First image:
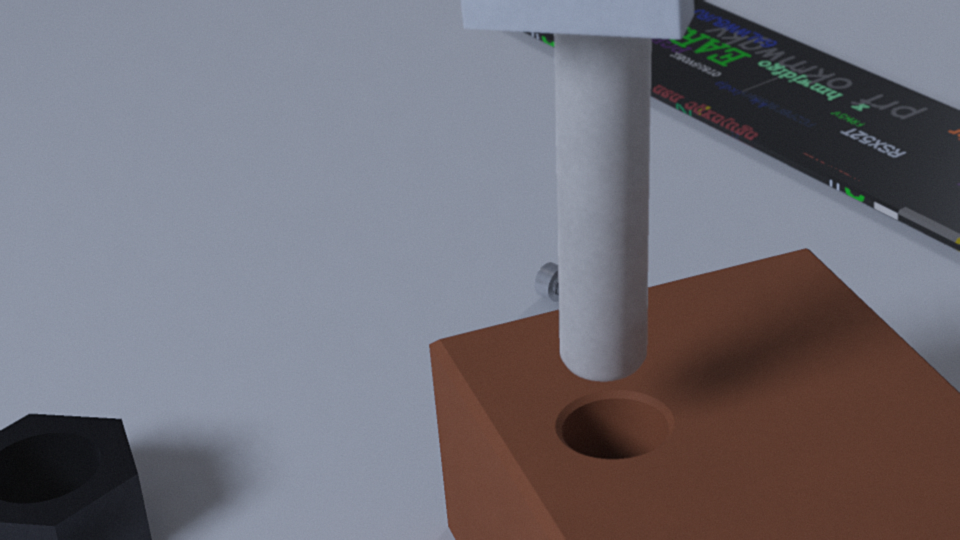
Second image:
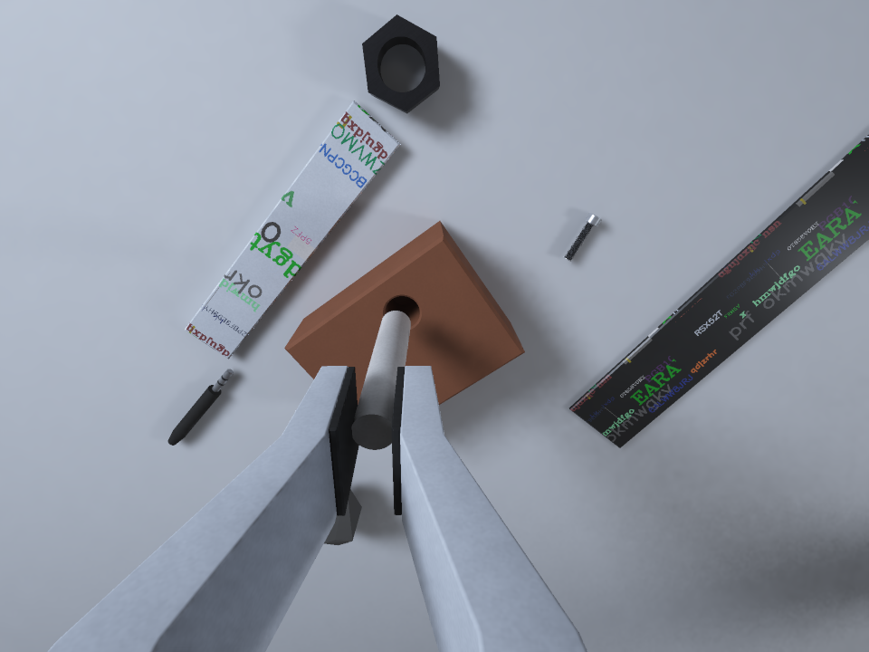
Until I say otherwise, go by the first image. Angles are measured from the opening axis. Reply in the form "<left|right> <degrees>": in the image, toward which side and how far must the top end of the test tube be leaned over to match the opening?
left 2
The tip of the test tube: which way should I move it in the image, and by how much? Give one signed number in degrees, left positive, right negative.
-2°
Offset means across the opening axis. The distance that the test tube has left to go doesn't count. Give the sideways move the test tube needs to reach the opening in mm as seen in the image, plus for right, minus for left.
+1 mm
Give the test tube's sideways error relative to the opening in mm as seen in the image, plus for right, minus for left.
-1 mm
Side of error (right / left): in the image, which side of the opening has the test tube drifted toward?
Left
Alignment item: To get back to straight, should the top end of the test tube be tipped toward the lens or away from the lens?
The top end should be tipped 3° away from the lens.
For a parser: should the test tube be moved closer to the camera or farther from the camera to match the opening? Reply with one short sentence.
It should be moved farther from the camera.
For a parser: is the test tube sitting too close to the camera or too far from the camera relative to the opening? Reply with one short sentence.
It is too close to the camera.
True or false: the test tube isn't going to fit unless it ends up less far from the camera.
False
